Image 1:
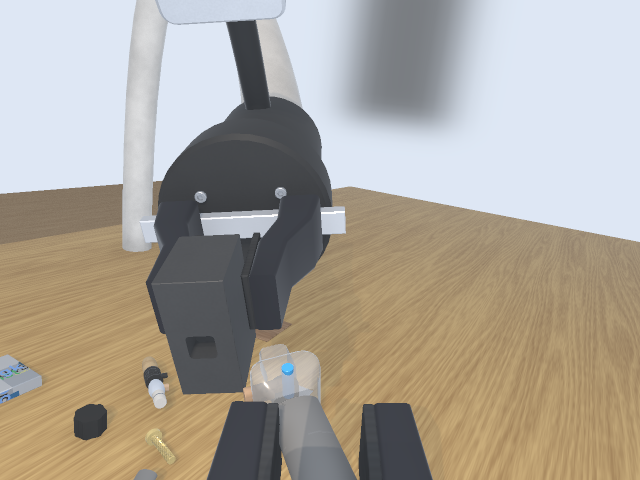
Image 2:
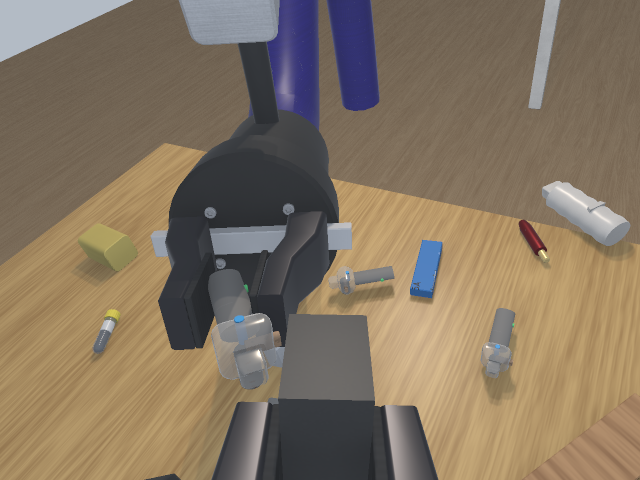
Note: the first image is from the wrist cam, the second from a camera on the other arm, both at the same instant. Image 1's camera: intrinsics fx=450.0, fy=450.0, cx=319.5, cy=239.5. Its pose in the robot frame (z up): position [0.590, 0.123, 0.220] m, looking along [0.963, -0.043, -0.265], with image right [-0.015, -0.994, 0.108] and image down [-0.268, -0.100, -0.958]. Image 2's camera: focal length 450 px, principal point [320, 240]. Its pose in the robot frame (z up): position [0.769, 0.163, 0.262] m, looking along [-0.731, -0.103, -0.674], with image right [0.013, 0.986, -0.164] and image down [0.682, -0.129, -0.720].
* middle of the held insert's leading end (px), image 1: [271, 353]
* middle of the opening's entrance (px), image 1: [201, 347]
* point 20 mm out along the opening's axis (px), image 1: [182, 403]
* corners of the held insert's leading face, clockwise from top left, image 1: [260, 348], [281, 343], [282, 359], [262, 364]
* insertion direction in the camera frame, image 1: [0.01, -0.48, 0.88]
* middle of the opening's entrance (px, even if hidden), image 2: [327, 378]
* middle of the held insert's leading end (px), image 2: [255, 379]
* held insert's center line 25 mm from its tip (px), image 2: [237, 323]
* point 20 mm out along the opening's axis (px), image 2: [328, 329]
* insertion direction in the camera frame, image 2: [-0.03, 0.50, -0.87]
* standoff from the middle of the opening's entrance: 0.001 m
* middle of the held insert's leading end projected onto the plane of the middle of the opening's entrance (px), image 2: [254, 382]
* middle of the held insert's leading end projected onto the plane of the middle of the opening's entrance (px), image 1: [272, 350]
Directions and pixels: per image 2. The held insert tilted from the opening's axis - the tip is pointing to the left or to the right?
right
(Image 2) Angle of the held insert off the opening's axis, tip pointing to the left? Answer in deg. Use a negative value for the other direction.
-21
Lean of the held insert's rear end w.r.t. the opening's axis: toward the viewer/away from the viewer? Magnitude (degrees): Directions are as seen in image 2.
3 deg away
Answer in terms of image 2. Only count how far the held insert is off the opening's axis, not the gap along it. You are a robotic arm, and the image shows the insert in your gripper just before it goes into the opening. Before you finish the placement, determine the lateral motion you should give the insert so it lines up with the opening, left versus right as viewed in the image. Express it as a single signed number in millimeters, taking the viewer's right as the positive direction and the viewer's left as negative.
+20 mm
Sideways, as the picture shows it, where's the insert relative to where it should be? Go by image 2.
Too far left
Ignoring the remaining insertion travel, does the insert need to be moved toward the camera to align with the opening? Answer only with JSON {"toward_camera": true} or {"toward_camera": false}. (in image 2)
{"toward_camera": true}
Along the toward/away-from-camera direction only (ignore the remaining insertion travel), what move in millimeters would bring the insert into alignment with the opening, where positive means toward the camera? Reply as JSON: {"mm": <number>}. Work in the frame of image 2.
{"mm": 4}
